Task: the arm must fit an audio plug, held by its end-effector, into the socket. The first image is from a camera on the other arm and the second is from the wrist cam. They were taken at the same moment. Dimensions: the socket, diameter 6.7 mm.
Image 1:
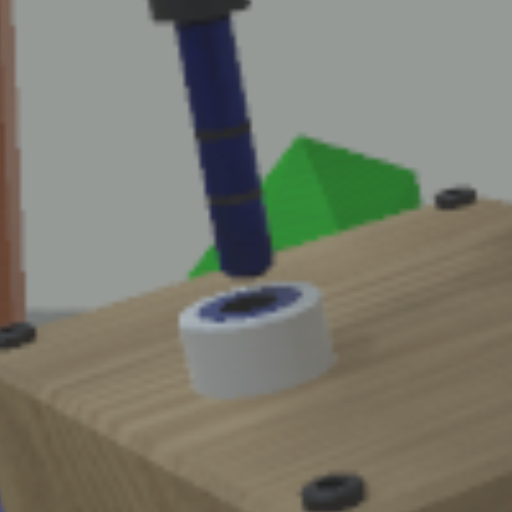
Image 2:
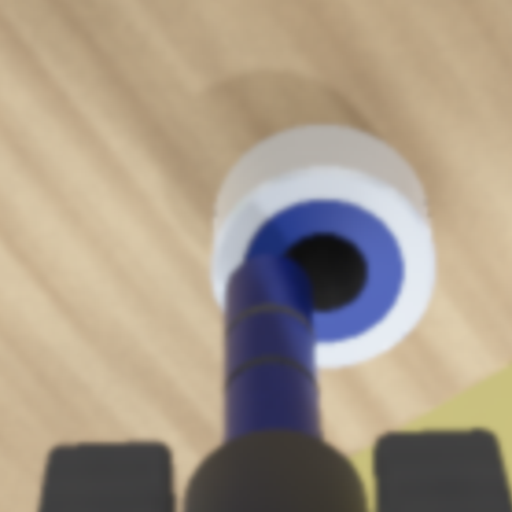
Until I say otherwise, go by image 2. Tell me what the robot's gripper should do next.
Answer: Move the audio plug 4 mm to the right. Then guide it straight in.

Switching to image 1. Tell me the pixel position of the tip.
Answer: [249, 273]

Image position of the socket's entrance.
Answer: [249, 303]

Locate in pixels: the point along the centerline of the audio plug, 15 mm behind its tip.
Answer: [225, 146]

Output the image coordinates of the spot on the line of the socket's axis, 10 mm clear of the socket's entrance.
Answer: [231, 218]

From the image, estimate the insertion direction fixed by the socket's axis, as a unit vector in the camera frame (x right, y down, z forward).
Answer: [0.17, 0.93, 0.32]

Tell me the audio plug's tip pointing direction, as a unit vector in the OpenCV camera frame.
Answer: [0.13, 0.93, 0.34]

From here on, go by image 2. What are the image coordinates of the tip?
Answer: [267, 289]

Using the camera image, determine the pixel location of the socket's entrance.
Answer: [323, 272]

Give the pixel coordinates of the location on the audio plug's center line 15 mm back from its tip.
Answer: [270, 387]

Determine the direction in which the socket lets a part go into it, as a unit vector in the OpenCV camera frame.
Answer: [-0.01, -0.46, 0.89]

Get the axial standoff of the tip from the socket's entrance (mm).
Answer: 2

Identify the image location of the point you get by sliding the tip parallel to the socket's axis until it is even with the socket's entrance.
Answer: [267, 274]

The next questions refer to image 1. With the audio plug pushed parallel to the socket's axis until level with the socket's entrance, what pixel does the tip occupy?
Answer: [253, 293]
